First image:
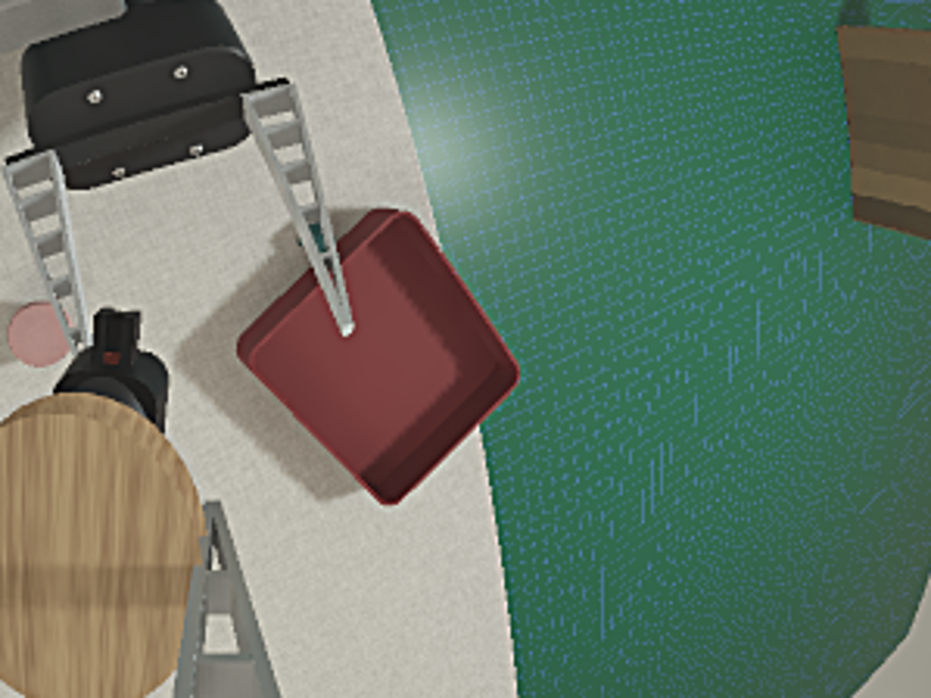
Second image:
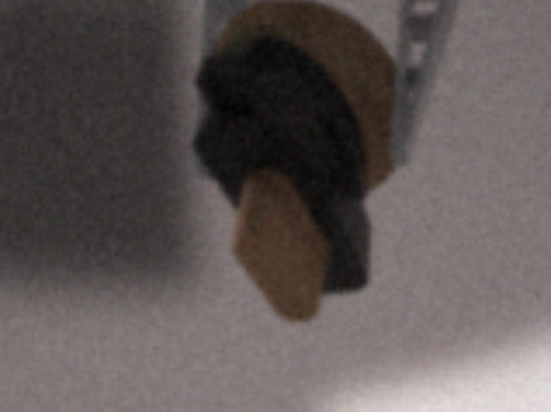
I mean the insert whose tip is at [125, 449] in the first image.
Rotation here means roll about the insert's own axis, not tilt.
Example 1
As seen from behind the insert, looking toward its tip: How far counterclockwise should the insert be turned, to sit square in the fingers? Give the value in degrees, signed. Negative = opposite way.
7.9

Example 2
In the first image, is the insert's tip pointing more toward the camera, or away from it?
Away
